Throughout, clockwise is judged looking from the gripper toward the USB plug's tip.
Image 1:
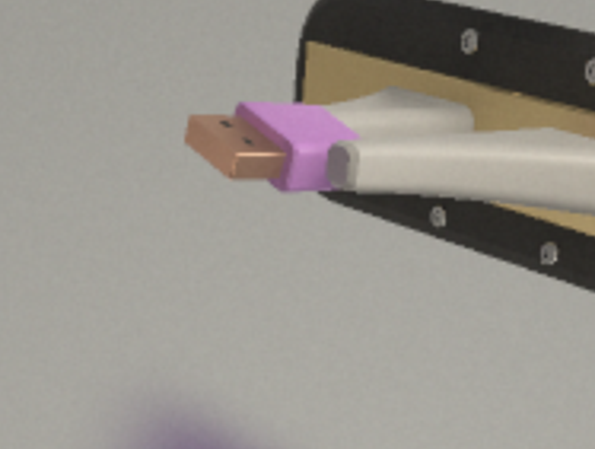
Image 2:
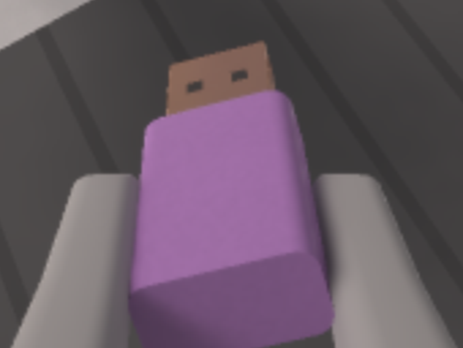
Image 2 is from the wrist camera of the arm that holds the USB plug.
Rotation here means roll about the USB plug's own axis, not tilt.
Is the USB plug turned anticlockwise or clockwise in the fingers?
Anticlockwise
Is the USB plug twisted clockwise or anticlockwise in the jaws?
Anticlockwise
